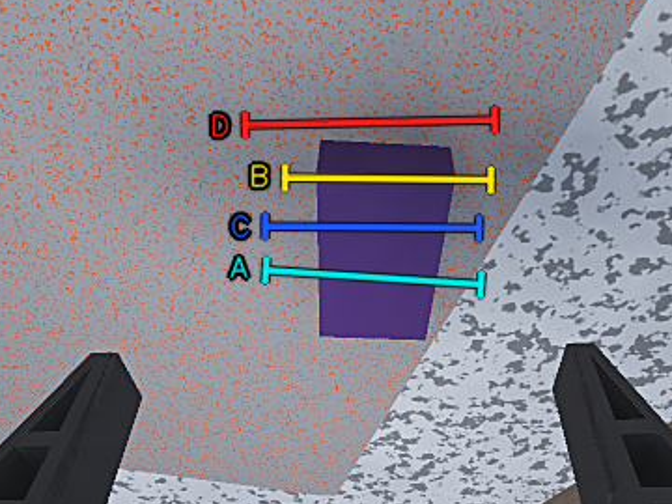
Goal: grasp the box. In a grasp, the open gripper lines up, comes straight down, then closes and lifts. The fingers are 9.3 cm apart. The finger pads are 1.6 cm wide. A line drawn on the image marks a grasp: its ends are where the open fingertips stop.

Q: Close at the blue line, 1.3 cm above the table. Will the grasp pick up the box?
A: Yes.
